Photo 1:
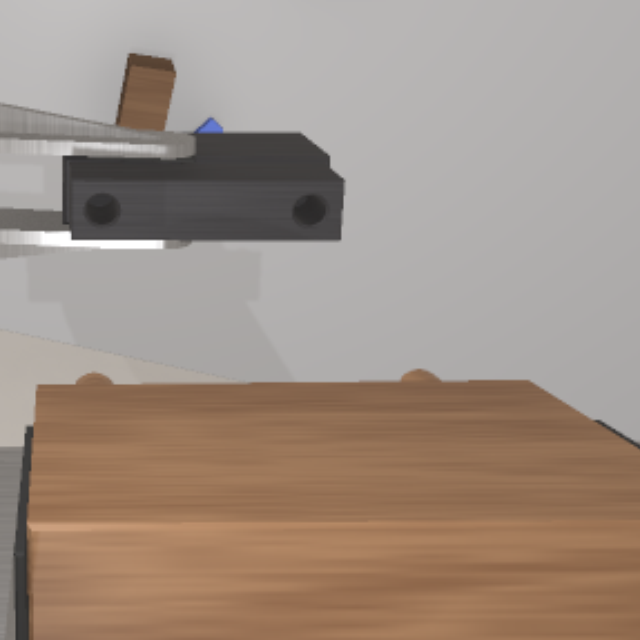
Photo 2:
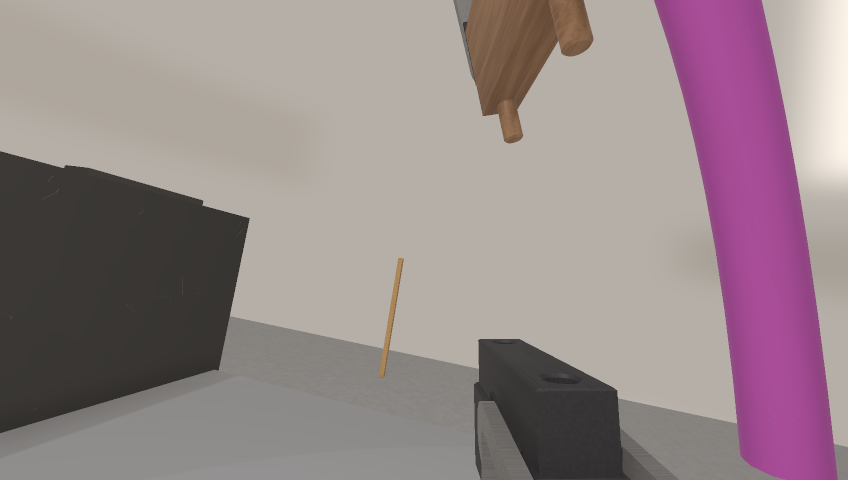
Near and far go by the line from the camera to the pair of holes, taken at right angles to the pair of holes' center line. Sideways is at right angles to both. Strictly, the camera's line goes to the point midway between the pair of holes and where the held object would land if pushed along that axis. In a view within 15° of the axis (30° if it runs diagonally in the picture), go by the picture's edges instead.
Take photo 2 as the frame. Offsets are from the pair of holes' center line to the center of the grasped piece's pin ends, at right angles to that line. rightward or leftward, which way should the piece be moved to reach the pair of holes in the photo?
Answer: leftward
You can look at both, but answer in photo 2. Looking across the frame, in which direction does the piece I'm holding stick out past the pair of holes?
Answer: To the right.
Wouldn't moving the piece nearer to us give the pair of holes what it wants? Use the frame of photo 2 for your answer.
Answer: No
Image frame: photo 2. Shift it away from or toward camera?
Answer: Away
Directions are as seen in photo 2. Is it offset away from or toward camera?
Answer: Toward
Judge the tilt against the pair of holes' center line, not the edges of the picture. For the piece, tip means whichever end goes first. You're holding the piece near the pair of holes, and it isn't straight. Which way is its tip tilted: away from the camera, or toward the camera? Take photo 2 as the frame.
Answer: away
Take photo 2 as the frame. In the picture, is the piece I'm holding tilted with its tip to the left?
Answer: No
